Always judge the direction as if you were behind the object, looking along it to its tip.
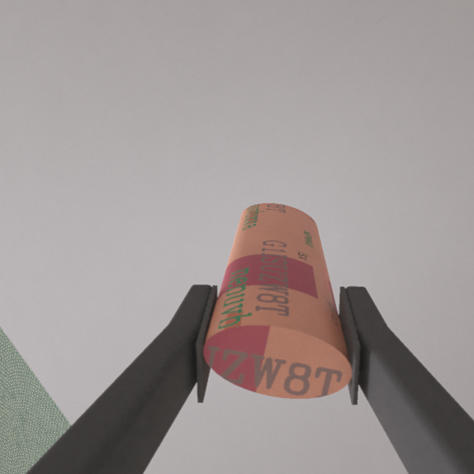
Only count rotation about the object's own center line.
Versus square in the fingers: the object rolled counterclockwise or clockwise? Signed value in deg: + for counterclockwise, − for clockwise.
-11

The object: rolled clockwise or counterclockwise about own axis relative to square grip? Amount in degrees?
Clockwise, 11 degrees
